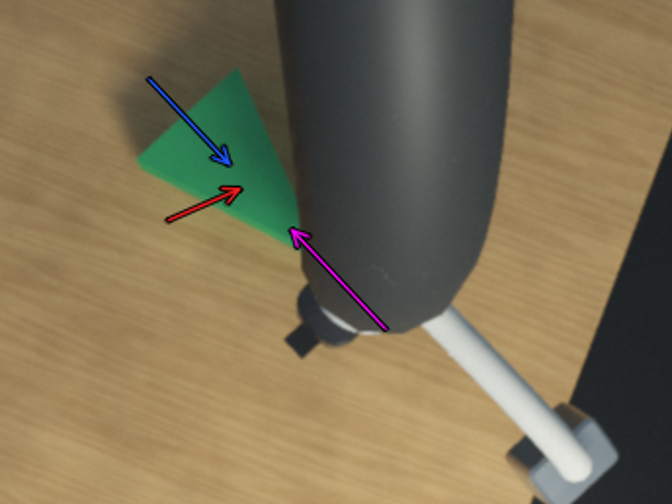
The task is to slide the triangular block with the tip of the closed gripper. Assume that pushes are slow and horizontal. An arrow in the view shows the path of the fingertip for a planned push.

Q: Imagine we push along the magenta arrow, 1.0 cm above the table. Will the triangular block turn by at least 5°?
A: No
